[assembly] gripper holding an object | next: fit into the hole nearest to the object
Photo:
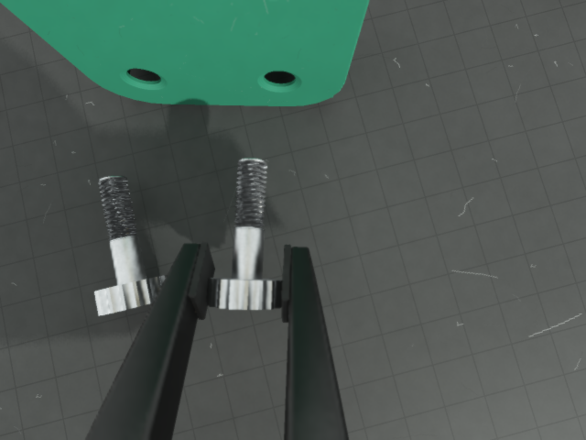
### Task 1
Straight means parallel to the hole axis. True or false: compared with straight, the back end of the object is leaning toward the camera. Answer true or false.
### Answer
true

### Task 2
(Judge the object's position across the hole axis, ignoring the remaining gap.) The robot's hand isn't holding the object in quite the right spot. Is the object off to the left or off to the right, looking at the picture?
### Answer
It's off to the left.
